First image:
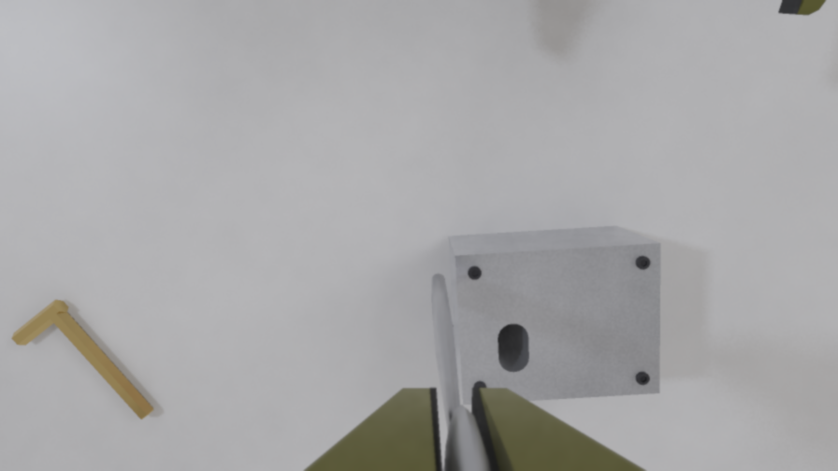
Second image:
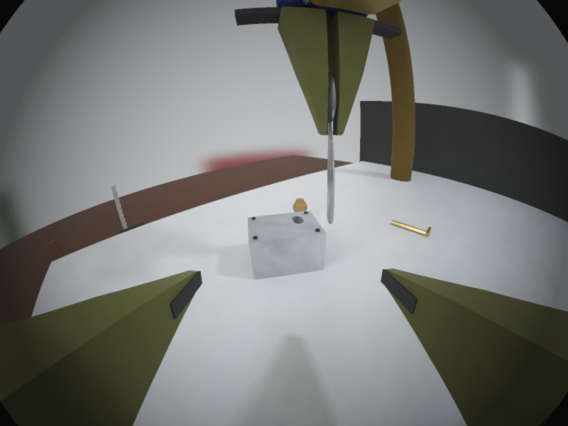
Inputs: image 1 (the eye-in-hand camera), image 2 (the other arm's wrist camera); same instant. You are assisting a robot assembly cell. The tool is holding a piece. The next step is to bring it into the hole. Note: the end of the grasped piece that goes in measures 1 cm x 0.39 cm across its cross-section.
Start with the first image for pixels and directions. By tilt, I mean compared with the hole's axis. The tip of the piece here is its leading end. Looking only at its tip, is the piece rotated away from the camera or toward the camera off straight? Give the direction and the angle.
Toward the camera, 3°

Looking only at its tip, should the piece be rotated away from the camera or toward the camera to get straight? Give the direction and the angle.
Away from the camera, 3°

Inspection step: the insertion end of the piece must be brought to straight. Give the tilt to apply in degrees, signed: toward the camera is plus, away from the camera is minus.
-3°

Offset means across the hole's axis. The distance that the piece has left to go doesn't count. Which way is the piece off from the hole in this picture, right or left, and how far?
Left, 15.5 mm

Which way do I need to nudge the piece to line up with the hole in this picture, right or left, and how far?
Right, 15.5 mm

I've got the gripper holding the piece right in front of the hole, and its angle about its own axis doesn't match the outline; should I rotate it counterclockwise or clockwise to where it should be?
Rotate it 4° counterclockwise.

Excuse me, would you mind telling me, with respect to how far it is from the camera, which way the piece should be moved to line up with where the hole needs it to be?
Farther from the camera

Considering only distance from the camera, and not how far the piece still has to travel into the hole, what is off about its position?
It is too close to the camera
